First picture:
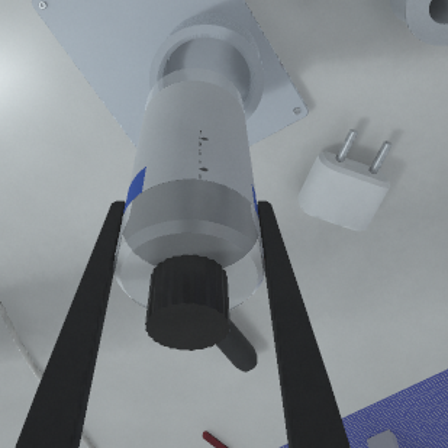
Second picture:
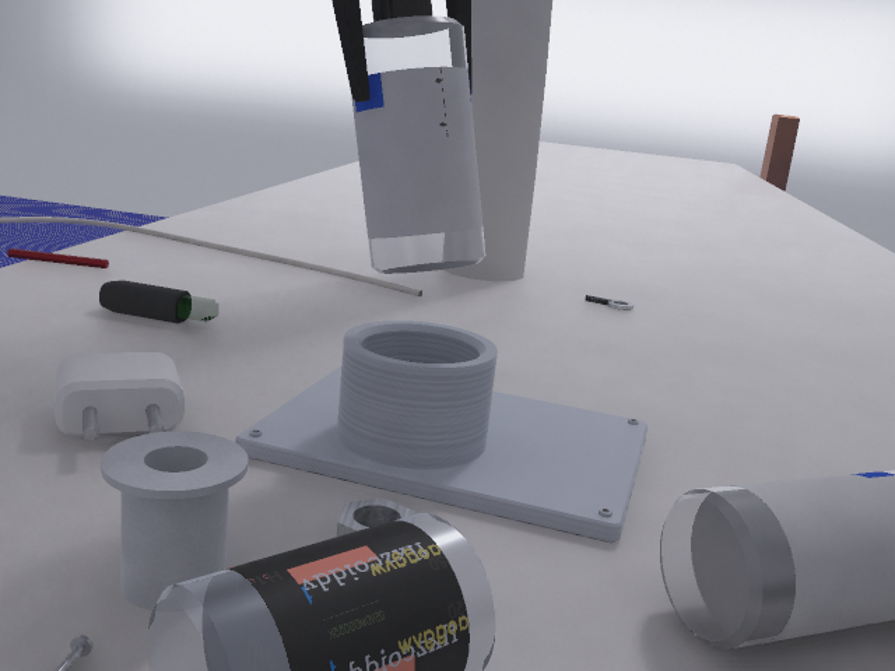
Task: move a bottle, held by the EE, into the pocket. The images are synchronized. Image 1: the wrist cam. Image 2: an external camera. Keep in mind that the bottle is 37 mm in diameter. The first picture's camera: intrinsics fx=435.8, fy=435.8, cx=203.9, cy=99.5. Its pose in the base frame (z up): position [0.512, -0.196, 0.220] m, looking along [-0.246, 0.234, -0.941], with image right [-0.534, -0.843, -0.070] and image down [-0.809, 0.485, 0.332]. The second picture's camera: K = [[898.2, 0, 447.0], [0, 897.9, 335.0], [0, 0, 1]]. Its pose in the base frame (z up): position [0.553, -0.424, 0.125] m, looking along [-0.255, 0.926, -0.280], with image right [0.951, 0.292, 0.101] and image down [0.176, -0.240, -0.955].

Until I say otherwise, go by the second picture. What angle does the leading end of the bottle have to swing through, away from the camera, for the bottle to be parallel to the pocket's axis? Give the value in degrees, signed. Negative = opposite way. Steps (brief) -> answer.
If it were straight, the bottle would be seen about 78° from end-on
It's seen about 86° from end-on
Its tail end leans 86 - 78 = 8° away from the camera, so its leading end points towards the camera
=> 8

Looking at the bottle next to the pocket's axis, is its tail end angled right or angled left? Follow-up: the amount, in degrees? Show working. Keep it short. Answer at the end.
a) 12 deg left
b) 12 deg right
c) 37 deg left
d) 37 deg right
Leading end at (429, 266)
50 mm back along its center line: (412, 108)
If it were straight, that would be at (444, 107)
The difference has a component of 32.4 px left
At about 3.23 px/mm, that's 32.4 / 3.23 = 10.0 mm
Its tail end leans asin(10.0 / 50) = 12° that way, so its leading end points right
=> a

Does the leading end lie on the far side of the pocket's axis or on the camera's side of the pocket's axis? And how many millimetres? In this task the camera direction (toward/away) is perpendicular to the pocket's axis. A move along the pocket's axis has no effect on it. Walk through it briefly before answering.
The second picture: leading end at (429, 266), pocket at (421, 342)
The first picture: leading end at (194, 107), pocket at (206, 82)
Let g be the gap along the axis, d the offset away from the second picture's camera, and s the offset to the right in the second picture
s ≈ 0.3 mm
In the second picture it looks 24.5 mm out along the axis: 0.96 g + 0.29 d = 24.5
In the first picture it looks 10.4 mm out along the axis: 0.3 g + 0.84 d - 0.46 s = 10.4
Solving: g = 24.4 mm, d = 3.8 mm
=> far side, 3.8 mm
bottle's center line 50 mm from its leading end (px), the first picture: (191, 204)
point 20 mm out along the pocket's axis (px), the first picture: (202, 97)
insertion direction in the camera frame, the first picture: [0.07, -0.33, 0.94]
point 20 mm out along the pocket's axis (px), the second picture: (426, 282)
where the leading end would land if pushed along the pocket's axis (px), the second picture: (422, 339)
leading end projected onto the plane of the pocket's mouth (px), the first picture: (199, 88)

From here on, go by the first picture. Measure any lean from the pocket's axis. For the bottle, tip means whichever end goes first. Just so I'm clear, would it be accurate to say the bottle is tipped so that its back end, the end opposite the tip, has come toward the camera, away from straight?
No

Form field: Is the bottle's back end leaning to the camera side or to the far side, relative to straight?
The back end leans 12° to the far side.
